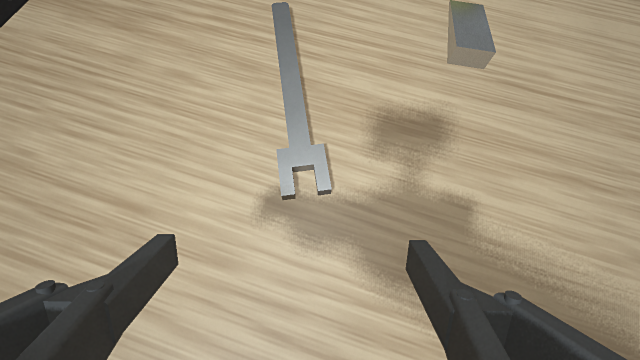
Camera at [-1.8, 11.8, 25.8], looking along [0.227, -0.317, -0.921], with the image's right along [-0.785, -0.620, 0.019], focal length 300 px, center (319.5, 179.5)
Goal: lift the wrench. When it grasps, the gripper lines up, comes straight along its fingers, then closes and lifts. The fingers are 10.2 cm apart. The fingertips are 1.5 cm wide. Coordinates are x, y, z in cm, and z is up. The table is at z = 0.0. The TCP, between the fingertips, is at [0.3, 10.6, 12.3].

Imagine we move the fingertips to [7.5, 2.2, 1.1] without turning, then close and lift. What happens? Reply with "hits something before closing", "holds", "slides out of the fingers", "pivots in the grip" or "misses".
pivots in the grip
